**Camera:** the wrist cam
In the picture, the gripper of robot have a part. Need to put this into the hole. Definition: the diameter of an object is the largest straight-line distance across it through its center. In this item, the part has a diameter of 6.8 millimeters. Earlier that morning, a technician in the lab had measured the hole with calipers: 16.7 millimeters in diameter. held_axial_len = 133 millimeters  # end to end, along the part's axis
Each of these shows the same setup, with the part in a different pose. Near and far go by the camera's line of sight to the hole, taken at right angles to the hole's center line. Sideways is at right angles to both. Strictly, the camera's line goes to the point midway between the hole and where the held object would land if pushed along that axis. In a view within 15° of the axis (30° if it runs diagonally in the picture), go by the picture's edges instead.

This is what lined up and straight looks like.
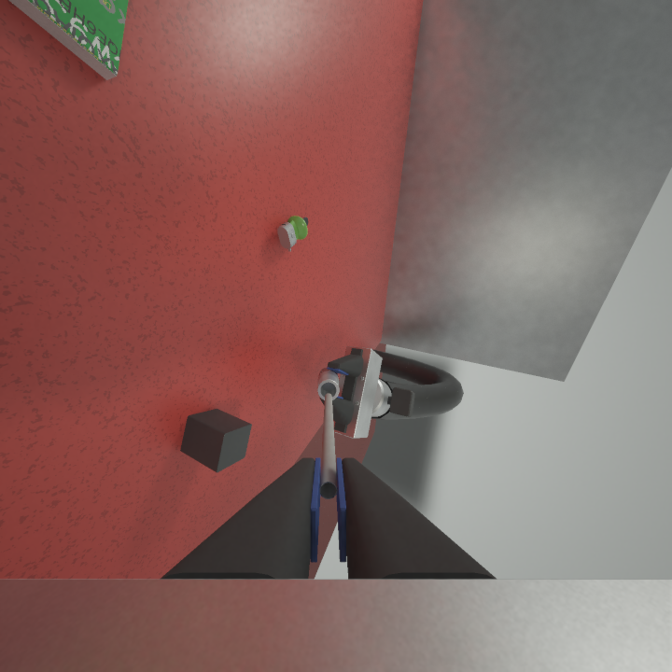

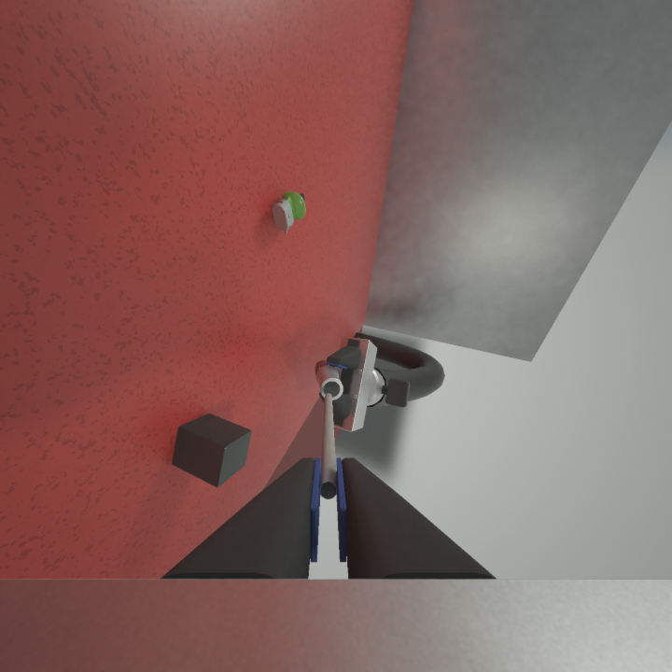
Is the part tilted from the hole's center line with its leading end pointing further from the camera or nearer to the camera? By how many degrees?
7 degrees further

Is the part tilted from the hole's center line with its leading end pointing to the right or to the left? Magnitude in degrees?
4 degrees right

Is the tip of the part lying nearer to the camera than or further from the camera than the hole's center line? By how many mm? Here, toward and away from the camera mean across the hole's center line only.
1.9 mm further
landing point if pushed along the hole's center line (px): (327, 392)

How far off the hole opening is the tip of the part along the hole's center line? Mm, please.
Unclear at this size: about 1 to 26 mm. A closer look would help.

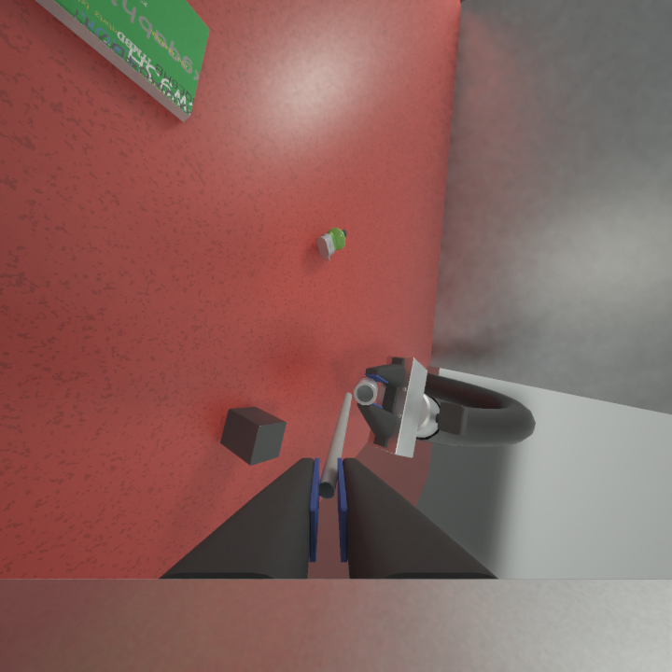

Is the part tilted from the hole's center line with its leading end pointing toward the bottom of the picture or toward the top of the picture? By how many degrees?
7 degrees up

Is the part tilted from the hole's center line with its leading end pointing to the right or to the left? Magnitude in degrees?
3 degrees left
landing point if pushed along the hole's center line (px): (350, 393)

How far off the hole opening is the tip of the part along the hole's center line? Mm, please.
Unclear from nearly end-on: about 8 to 34 mm. A side view would settle it.

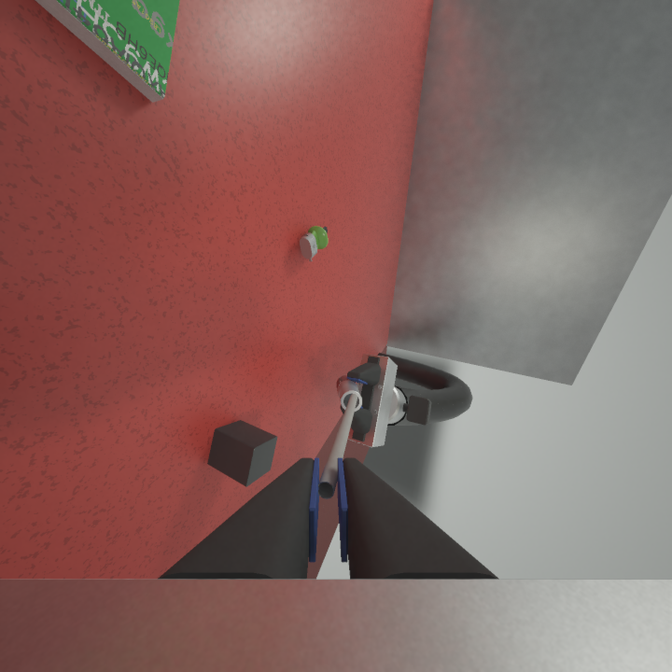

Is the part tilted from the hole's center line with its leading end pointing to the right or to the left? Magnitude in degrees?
10 degrees right

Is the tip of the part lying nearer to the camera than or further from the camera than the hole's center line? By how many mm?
11.3 mm nearer
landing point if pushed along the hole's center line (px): (351, 390)

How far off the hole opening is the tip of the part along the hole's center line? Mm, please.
Unclear at this size: about 16 to 43 mm. A closer look would help.

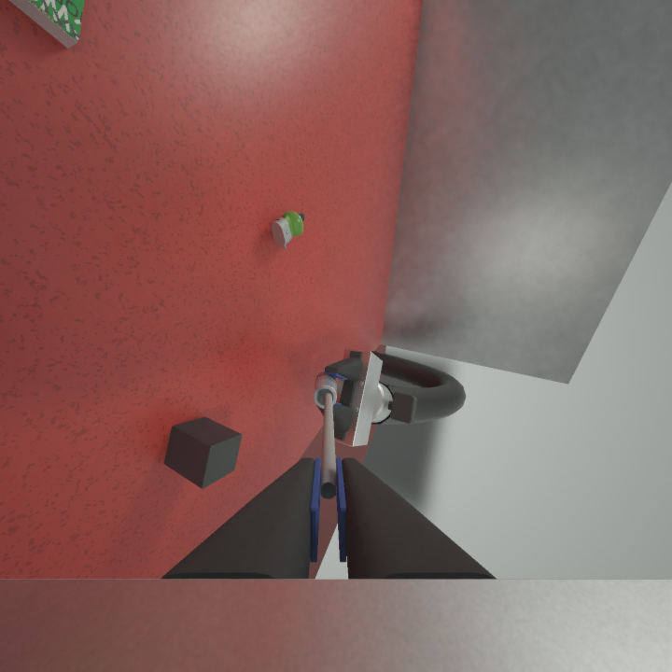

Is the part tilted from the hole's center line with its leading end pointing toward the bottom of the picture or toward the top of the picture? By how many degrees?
0 degrees

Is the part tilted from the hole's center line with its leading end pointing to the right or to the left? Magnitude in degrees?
0 degrees

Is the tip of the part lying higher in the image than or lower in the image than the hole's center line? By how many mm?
2.6 mm higher
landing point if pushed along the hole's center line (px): (328, 394)

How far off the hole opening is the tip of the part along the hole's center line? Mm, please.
Unclear from nearly end-on: about 0 to 24 mm. A side view would settle it.

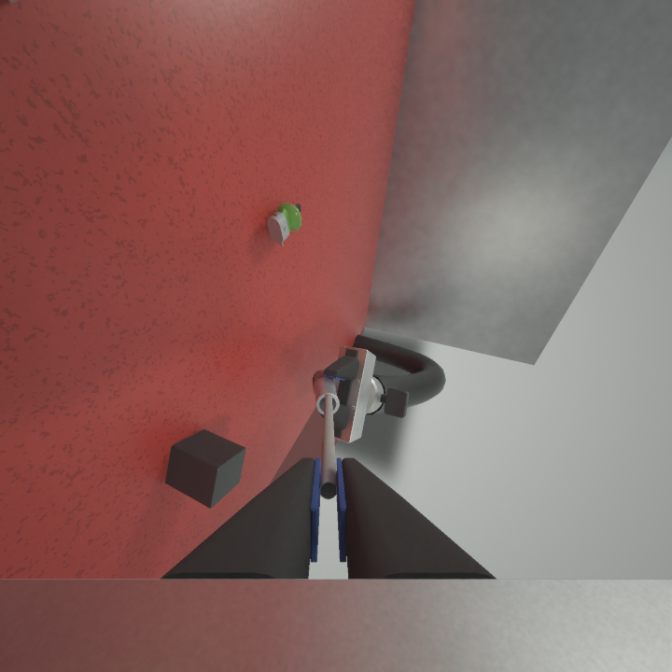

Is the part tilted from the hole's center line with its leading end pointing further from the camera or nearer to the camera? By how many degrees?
7 degrees further

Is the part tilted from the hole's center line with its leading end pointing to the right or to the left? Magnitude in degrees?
4 degrees right

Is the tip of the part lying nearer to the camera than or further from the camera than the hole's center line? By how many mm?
10.2 mm nearer
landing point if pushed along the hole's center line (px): (327, 394)
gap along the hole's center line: 7.3 mm

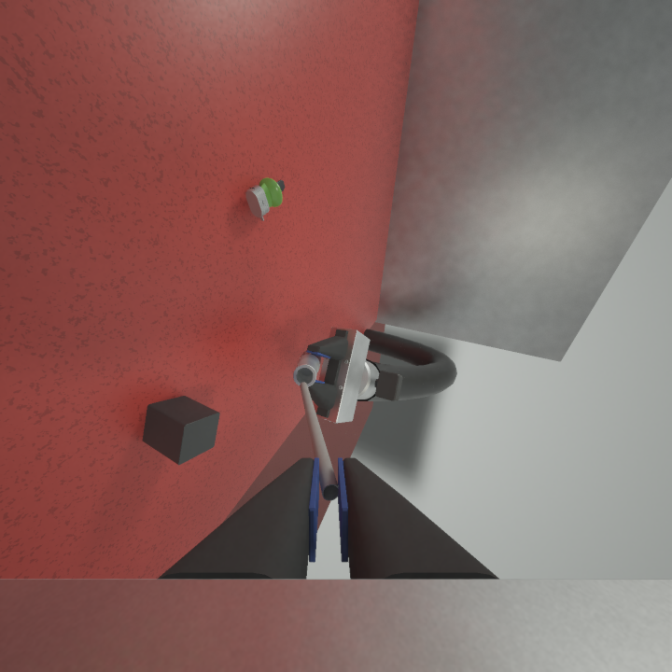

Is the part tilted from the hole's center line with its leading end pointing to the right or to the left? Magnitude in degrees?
10 degrees left

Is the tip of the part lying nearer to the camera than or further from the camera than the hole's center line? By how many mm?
5.7 mm further
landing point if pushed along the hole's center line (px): (304, 382)

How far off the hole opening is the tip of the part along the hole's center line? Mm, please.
Unclear at this size: about 1 to 25 mm. A closer look would help.

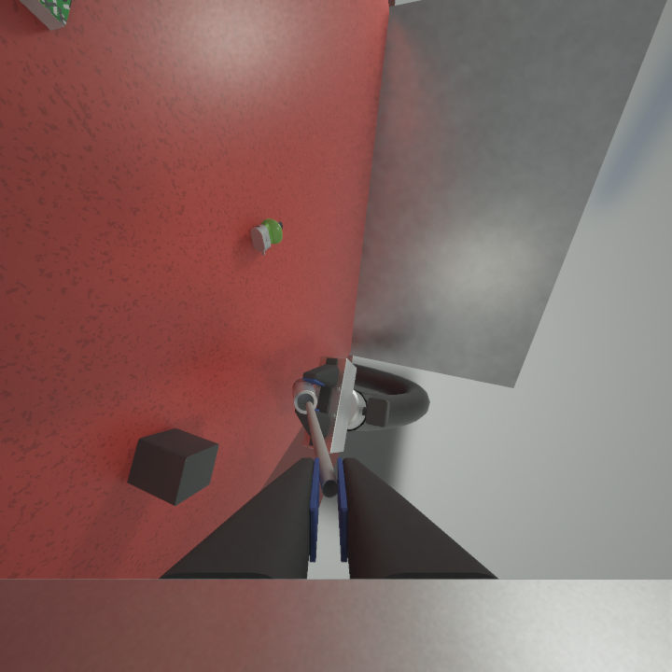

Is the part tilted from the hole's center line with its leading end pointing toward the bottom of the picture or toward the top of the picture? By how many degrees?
0 degrees

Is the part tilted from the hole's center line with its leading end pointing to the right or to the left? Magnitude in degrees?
0 degrees

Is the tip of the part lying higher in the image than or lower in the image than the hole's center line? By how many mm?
0.8 mm lower
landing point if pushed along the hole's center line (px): (308, 402)

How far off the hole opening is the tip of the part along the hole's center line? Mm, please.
Unclear from nearly end-on: about 0 to 25 mm. A side view would settle it.
